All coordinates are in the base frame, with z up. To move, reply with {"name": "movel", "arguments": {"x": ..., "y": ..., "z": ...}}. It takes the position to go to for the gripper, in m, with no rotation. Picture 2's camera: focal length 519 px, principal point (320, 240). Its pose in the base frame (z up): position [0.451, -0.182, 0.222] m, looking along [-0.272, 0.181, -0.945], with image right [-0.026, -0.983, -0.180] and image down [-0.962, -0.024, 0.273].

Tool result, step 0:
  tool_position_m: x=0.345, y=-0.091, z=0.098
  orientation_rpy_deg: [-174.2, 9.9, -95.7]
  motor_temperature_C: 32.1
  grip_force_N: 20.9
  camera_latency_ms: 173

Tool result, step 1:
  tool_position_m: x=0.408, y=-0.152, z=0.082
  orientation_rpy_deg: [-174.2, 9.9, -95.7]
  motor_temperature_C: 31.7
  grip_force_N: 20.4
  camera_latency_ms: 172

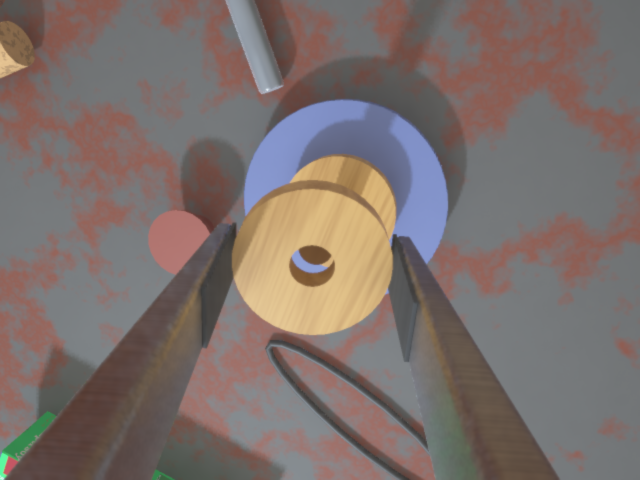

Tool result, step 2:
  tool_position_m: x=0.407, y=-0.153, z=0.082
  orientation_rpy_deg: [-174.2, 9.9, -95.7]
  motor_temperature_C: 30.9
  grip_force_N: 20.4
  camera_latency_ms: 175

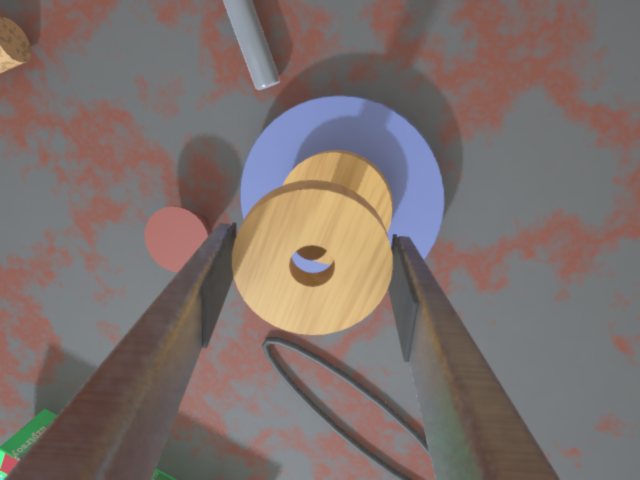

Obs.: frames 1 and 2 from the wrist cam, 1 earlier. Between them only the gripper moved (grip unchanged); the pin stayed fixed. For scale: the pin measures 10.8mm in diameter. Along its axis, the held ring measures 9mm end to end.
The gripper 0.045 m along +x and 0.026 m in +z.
{"name": "movel", "arguments": {"x": 0.452, "y": -0.153, "z": 0.108}}
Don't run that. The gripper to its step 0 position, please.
{"name": "movel", "arguments": {"x": 0.345, "y": -0.091, "z": 0.098}}
